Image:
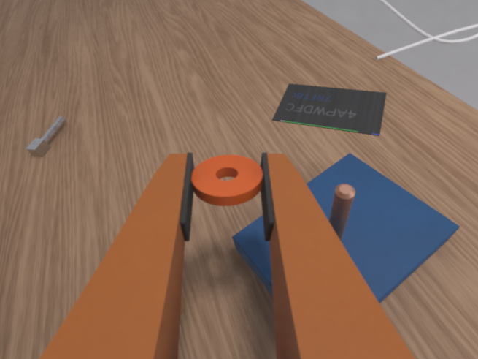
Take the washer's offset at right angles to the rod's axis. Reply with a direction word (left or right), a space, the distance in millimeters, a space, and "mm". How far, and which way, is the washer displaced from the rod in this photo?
left 48 mm

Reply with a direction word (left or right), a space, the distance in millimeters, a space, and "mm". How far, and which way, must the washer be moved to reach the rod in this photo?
right 48 mm

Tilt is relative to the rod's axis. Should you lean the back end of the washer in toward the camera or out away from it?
toward

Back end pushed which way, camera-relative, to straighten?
Toward the camera.

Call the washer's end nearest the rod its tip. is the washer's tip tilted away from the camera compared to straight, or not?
no

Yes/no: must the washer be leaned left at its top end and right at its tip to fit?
yes

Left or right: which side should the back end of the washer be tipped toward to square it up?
Left
